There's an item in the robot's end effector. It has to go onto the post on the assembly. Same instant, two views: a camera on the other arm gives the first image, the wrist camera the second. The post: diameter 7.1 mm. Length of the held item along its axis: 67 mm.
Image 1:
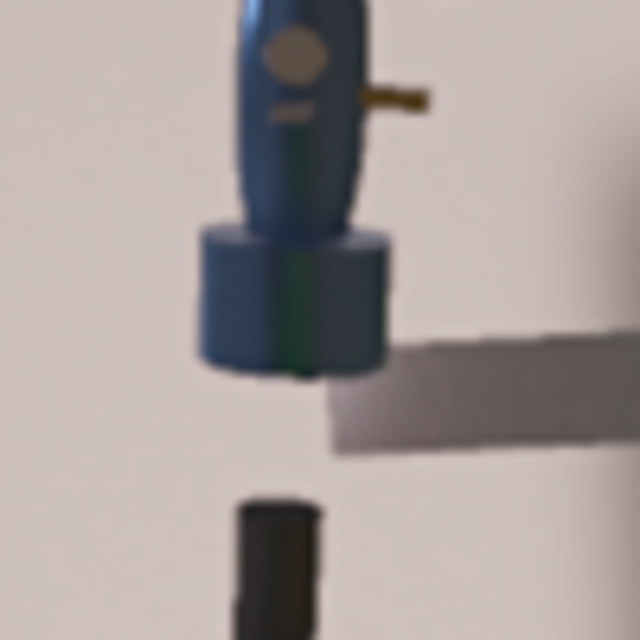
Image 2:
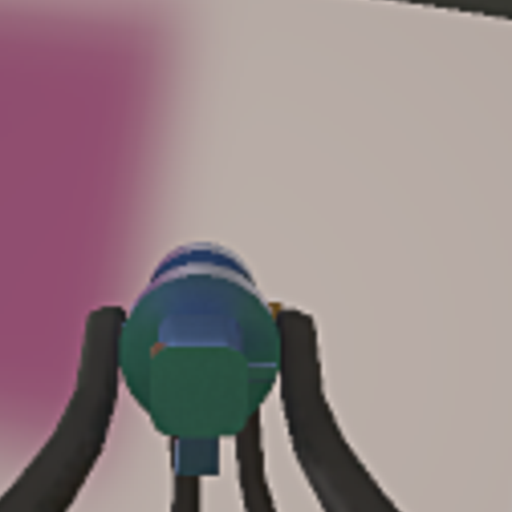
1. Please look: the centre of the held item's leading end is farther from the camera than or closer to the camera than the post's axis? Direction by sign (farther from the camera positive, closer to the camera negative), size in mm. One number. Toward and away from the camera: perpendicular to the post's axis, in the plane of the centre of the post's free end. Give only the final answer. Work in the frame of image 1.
22.2

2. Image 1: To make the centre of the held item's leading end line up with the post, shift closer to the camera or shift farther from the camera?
Closer

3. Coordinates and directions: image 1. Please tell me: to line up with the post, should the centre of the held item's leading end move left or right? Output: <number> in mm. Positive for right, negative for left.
-0.4

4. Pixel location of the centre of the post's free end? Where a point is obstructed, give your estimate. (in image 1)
[280, 507]

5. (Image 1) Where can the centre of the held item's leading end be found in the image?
[291, 361]

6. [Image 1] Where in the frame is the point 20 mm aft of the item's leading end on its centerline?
[300, 138]

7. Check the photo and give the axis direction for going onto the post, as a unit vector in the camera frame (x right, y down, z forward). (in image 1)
[-0.03, 0.91, 0.42]

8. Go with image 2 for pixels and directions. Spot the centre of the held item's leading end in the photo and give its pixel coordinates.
[202, 295]

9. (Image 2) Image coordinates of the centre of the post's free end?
[211, 419]

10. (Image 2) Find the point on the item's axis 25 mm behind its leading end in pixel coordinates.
[201, 322]

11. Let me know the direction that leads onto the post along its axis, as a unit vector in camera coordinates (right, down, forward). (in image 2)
[0.02, -0.20, 0.98]

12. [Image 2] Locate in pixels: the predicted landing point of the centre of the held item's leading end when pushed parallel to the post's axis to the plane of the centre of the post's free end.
[202, 289]

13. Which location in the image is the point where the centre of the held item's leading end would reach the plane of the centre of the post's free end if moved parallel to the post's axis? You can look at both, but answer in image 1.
[288, 436]
